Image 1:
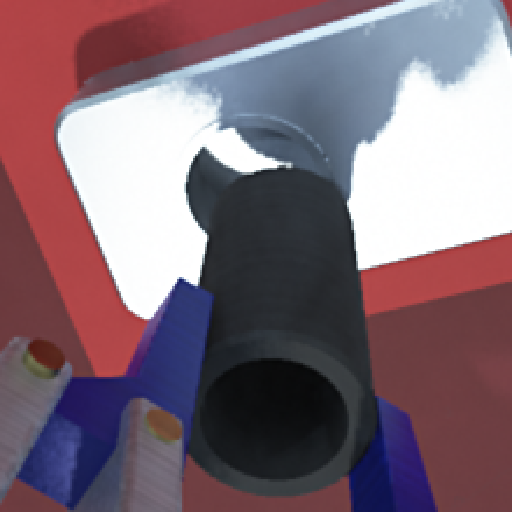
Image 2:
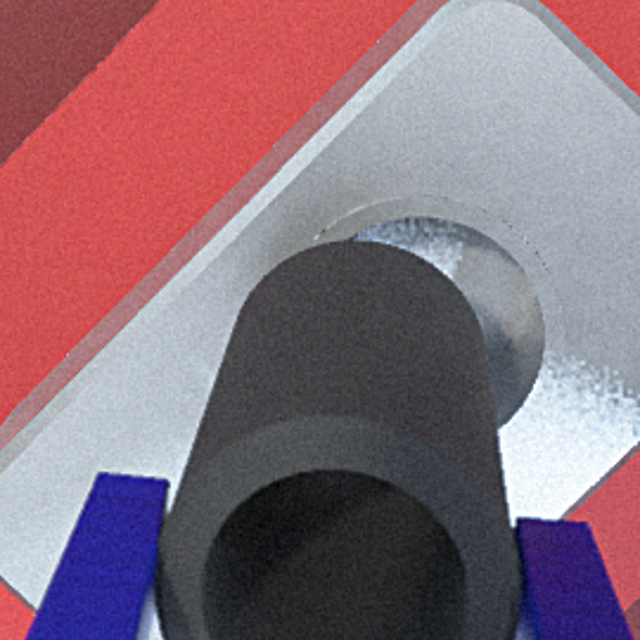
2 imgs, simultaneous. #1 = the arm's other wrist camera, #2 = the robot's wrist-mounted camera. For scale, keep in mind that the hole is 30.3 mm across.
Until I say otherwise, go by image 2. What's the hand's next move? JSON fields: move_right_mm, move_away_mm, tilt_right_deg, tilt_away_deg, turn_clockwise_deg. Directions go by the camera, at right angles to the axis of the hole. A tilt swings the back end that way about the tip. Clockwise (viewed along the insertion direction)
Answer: {"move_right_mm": 7.7, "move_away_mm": 0.9, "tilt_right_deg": 3, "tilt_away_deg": 1, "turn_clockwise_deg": 0}
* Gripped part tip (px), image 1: (281, 232)
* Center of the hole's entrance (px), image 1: (253, 192)
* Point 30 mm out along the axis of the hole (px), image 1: (238, 261)
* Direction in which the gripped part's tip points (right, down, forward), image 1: [0.07, -0.32, 0.94]
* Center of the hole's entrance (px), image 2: (419, 338)
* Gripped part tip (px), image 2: (357, 366)
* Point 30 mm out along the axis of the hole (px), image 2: (435, 434)
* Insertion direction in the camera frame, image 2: [0.05, -0.12, 0.99]
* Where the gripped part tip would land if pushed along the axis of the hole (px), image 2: (356, 336)
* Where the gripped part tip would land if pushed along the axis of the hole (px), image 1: (284, 208)
